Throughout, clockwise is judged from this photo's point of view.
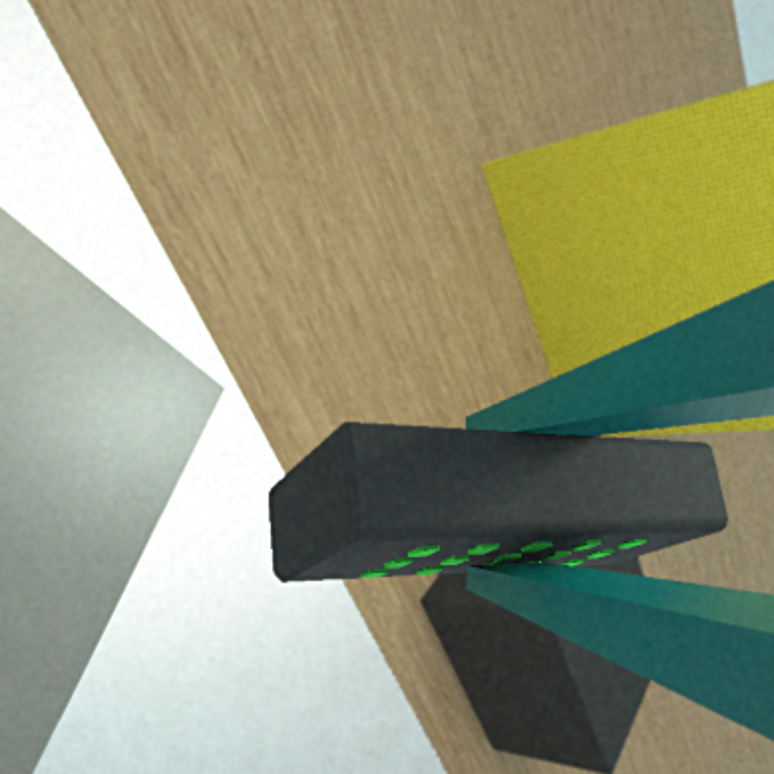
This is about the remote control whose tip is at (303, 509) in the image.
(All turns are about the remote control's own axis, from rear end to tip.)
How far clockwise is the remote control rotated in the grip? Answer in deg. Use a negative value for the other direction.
-16

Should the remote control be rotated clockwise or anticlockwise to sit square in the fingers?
Clockwise
